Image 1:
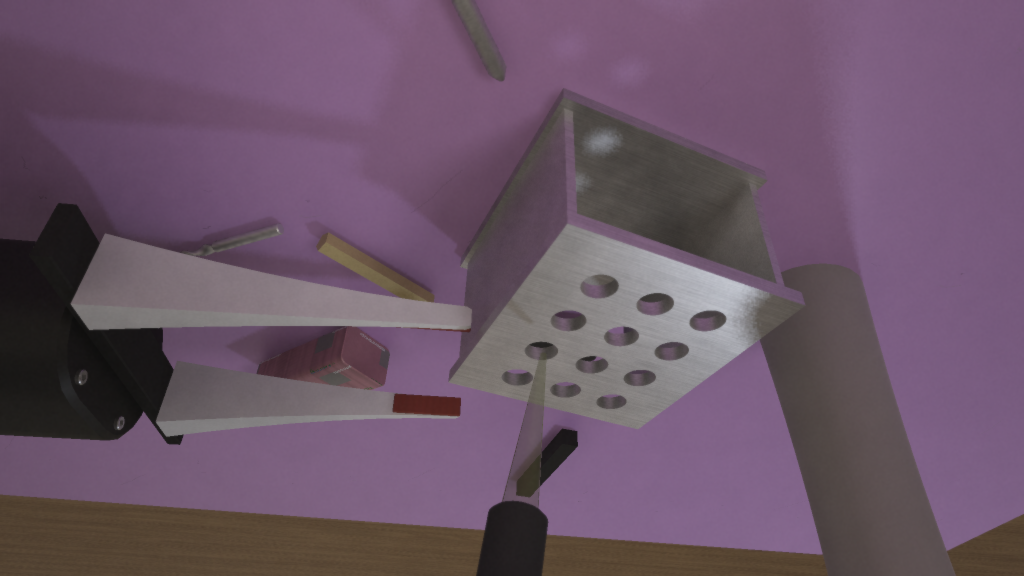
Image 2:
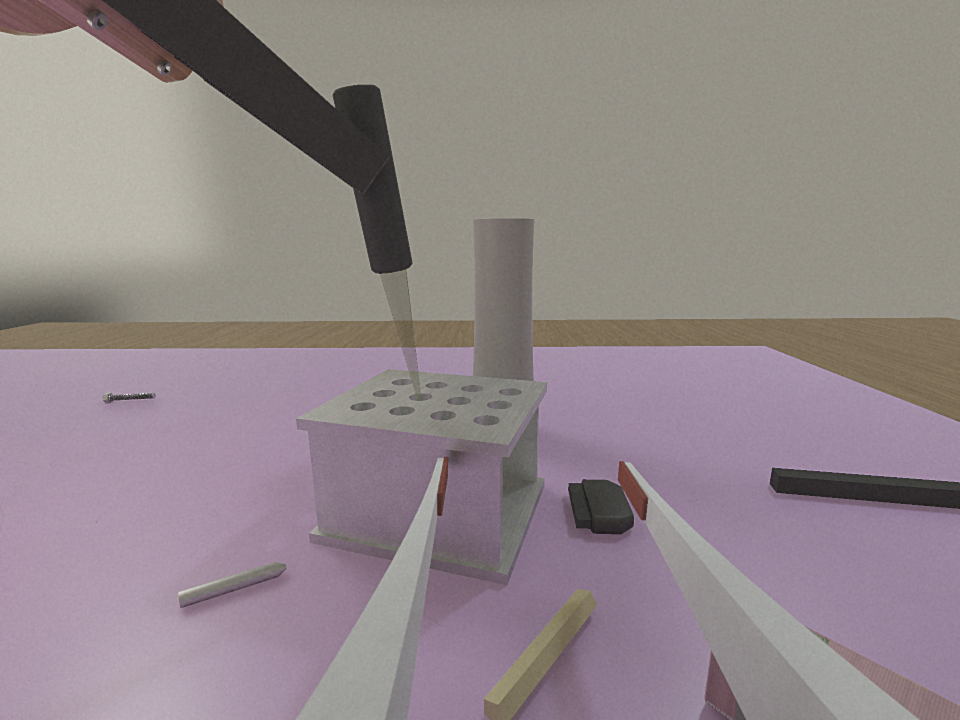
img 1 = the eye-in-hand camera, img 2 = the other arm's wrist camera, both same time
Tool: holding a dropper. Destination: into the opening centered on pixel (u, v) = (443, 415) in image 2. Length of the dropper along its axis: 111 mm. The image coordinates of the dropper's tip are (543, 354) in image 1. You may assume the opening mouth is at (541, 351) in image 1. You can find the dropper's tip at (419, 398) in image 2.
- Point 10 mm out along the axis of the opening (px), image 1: (541, 377)
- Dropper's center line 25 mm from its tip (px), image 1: (533, 422)
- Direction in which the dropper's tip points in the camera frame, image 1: [0.15, -0.68, 0.72]
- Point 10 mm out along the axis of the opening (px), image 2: (442, 392)
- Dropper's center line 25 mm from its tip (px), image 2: (407, 341)
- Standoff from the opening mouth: 7.5 mm
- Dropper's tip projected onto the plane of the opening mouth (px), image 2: (419, 416)
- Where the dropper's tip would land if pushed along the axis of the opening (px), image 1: (543, 334)
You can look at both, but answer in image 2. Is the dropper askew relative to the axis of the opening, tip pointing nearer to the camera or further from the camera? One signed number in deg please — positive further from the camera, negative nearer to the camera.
7
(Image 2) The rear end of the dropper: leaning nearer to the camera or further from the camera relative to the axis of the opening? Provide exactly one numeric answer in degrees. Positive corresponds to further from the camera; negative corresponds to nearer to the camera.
-7
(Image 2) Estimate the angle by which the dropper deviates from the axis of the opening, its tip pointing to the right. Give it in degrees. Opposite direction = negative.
8
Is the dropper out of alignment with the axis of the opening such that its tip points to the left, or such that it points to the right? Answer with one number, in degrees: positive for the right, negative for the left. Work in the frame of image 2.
8
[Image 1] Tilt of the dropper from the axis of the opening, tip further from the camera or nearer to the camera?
Further
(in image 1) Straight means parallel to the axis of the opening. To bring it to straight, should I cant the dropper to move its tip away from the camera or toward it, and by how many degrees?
Tip toward the camera, 8°
